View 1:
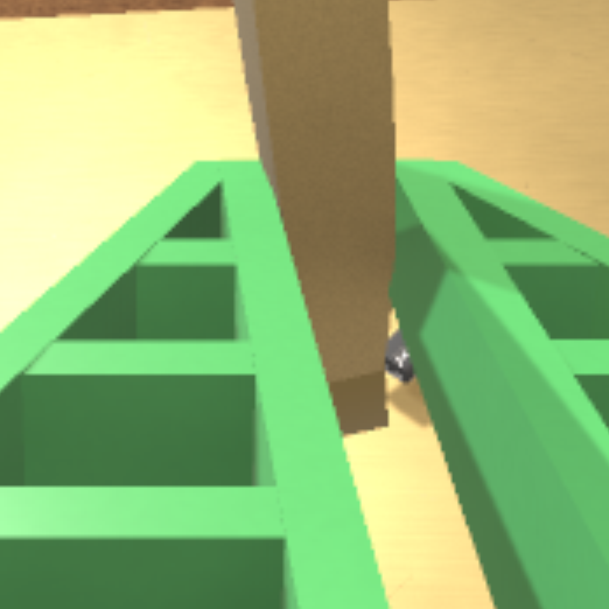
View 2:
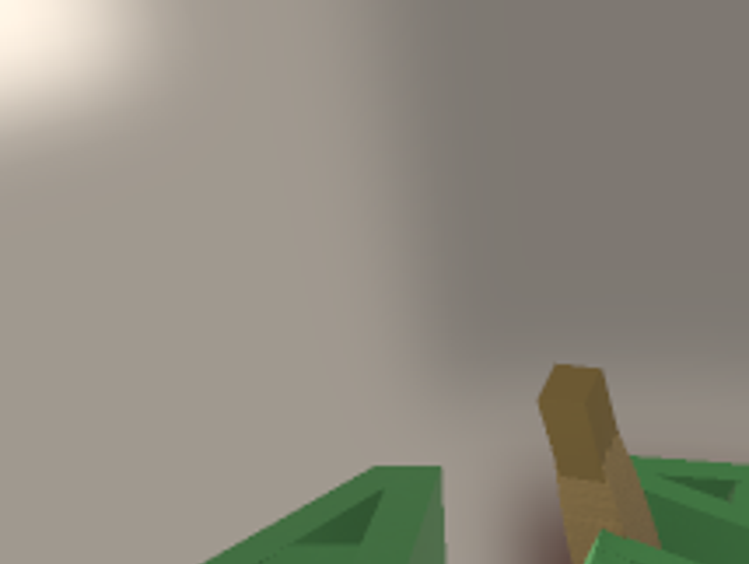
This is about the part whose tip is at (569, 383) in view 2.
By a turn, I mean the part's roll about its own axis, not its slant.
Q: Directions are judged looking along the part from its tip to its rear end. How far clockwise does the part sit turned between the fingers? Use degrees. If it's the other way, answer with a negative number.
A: 9
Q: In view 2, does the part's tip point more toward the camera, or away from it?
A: Toward
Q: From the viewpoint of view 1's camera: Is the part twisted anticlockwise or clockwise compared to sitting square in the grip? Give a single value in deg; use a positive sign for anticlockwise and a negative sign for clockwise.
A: 9
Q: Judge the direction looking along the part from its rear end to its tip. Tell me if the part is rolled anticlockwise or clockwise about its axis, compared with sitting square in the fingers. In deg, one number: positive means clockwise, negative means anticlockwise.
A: -9
